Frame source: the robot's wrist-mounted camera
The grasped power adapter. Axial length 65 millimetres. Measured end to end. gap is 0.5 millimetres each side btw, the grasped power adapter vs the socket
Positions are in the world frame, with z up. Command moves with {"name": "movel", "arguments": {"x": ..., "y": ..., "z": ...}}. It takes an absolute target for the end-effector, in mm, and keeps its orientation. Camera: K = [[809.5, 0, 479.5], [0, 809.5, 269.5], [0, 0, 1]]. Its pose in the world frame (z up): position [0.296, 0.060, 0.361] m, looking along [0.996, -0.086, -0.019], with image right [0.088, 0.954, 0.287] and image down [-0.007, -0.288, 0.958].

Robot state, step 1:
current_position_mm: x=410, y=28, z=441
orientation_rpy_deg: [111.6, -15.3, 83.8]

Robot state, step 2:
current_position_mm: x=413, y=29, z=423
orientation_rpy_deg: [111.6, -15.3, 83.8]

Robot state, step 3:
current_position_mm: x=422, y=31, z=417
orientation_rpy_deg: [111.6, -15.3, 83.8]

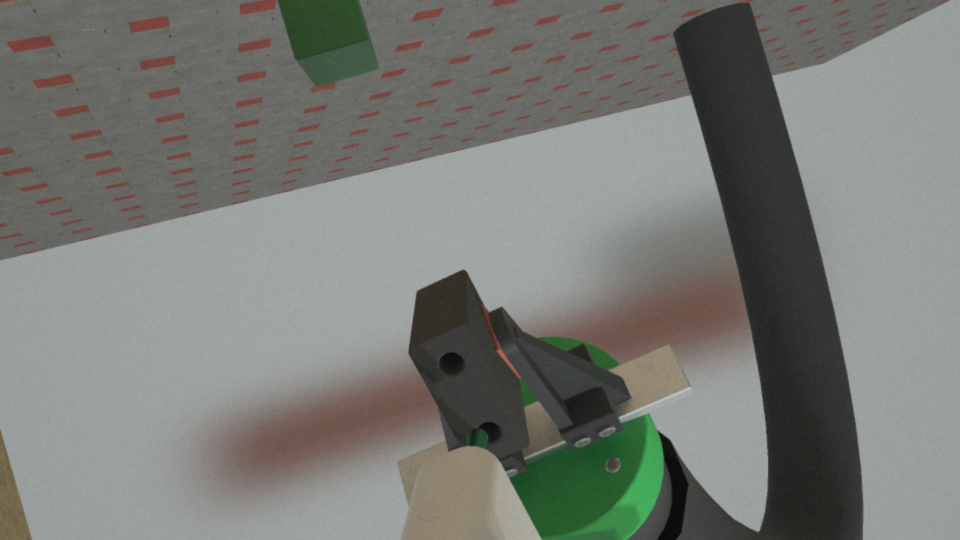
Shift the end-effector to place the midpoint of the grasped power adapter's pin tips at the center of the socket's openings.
{"name": "movel", "arguments": {"x": 426, "y": 29, "z": 401}}
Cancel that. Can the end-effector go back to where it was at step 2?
{"name": "movel", "arguments": {"x": 413, "y": 29, "z": 423}}
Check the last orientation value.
[111.6, -15.3, 83.8]
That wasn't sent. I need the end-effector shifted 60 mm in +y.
{"name": "movel", "arguments": {"x": 422, "y": 91, "z": 417}}
